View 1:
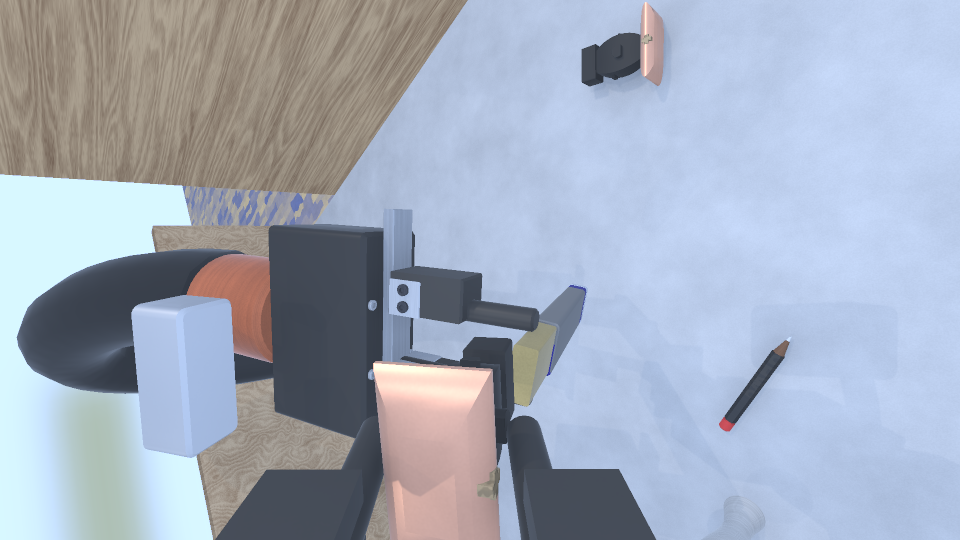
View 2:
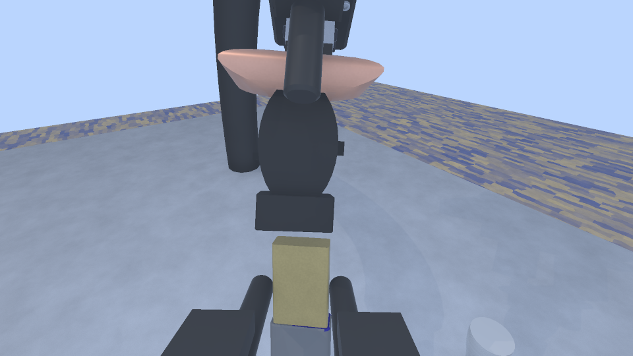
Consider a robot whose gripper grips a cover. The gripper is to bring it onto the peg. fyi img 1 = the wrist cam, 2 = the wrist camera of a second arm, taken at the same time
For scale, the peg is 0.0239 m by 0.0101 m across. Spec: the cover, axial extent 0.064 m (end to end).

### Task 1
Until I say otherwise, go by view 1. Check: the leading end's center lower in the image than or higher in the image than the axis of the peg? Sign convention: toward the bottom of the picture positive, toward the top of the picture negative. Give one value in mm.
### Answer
-3.0

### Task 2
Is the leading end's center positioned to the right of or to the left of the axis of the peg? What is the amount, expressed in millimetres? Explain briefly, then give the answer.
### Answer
Leading end at [494, 373], peg at [521, 375]
Gap along the axis ≈ 9.2 mm
Pushed straight on, it lands at [501, 365]
Its miss has a component of 19.8 px left
Scale that way ≈ 2.47 px/mm
Offset = 19.8 / 2.47 = 8.0 mm
=> left, 8.0 mm

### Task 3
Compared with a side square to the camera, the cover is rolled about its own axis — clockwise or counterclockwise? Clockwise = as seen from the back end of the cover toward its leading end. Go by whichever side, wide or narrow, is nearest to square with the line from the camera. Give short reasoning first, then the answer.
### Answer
Across its leading end, its midline runs from [475, 372] to [513, 375]
Square to the camera, that would run from [477, 363] to [511, 384]
So it's rolled about 30° counterclockwise
=> counterclockwise

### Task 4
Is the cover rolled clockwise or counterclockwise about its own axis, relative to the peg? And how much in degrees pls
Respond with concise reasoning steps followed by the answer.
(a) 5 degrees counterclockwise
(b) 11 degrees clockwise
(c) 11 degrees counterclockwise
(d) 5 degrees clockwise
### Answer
Across its leading end, its midline runs from [475, 372] to [513, 375]
Matched to the peg, that would run from [475, 368] to [513, 378]
So it's rolled about 11° counterclockwise
=> c

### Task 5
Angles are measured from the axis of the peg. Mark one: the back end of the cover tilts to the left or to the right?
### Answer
right

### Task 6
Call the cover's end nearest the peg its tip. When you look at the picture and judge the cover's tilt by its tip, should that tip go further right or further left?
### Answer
The tip should go further right.

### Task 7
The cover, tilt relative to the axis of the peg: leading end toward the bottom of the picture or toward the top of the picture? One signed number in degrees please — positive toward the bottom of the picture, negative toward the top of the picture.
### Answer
-2

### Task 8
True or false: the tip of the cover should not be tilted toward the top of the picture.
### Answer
True

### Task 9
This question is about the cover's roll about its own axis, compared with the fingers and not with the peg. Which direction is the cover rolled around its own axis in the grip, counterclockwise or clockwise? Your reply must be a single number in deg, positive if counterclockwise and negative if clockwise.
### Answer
3
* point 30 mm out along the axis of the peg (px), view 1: [496, 409]
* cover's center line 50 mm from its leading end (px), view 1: [449, 452]
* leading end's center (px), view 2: [294, 227]
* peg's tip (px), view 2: [301, 241]
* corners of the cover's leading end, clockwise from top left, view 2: [259, 221], [328, 224], [333, 233], [254, 230]
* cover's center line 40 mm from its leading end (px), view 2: [299, 124]
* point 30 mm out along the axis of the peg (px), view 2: [302, 171]
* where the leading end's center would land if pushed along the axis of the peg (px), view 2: [294, 249]
